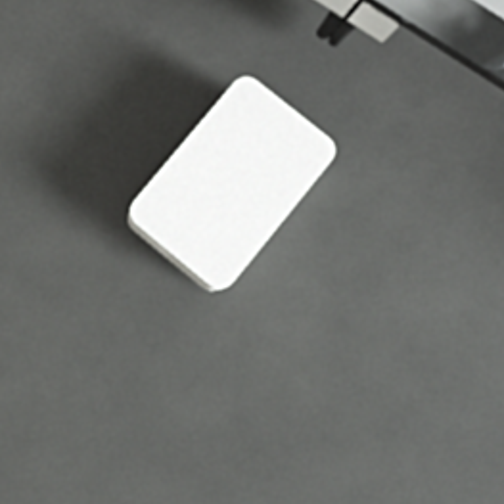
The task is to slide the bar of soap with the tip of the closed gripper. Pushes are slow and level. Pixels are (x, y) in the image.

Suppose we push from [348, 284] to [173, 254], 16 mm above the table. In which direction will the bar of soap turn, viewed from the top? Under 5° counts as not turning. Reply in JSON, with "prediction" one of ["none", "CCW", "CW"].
{"prediction": "CW"}
